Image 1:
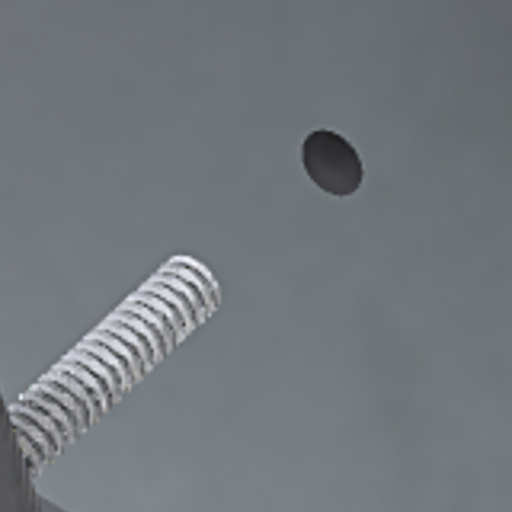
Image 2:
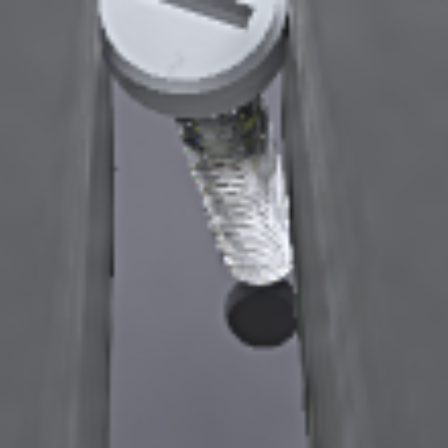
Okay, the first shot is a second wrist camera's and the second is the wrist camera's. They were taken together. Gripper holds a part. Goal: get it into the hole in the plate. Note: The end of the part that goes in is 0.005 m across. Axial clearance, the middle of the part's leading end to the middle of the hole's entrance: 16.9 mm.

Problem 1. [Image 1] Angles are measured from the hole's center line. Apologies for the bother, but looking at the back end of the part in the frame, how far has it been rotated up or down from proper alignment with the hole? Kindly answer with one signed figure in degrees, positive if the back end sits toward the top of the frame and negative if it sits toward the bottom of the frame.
-4.0°

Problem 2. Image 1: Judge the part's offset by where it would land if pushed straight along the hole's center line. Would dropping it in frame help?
No

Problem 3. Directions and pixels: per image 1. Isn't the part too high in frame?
No

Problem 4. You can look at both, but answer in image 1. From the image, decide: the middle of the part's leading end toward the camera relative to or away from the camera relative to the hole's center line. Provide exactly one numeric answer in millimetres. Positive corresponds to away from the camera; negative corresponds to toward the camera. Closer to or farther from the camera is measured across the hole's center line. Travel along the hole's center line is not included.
-0.4

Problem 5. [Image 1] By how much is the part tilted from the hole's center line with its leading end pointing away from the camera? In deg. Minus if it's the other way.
-4.1

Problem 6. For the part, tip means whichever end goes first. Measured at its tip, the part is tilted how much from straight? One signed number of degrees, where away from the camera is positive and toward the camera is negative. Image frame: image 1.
-4.1°

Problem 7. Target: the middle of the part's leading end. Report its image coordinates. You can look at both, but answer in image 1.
(195, 281)

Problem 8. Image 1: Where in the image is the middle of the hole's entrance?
(331, 163)

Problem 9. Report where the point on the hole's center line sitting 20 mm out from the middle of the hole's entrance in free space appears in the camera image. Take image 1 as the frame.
(158, 298)

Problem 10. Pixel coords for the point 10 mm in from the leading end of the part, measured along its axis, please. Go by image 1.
(104, 366)

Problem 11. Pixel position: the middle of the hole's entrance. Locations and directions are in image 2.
(263, 310)

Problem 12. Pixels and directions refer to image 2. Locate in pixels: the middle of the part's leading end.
(259, 248)

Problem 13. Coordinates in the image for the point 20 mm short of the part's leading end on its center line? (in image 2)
(226, 133)

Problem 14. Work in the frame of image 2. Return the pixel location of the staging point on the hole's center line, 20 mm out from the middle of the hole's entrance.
(265, 222)

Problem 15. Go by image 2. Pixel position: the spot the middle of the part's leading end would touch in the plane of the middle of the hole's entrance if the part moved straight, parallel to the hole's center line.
(258, 320)

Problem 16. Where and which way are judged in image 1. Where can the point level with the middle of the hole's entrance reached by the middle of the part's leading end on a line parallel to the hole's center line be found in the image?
(340, 167)

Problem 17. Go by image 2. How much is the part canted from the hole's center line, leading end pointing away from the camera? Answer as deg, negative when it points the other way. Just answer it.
-1.3

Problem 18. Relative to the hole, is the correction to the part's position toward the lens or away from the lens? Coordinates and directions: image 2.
Away from the lens
